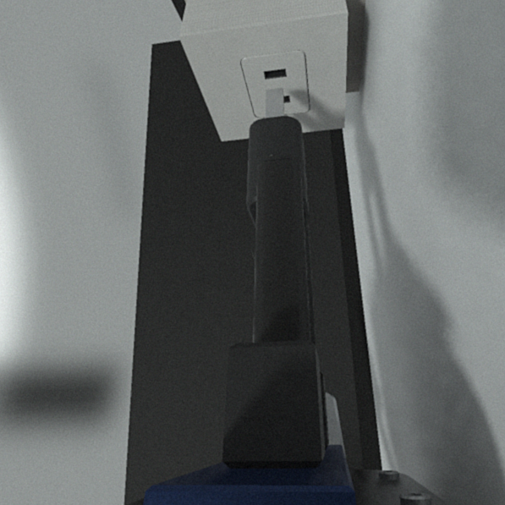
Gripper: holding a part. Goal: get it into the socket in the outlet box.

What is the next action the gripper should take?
It's lined up and straight, so guide it straight in.
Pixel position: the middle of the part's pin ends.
(277, 102)
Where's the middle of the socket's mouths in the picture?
(277, 87)
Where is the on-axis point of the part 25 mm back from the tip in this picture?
(278, 153)
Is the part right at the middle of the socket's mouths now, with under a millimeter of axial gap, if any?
No
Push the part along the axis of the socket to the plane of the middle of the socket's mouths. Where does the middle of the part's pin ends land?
(276, 86)
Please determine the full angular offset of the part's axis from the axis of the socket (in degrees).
0.3°
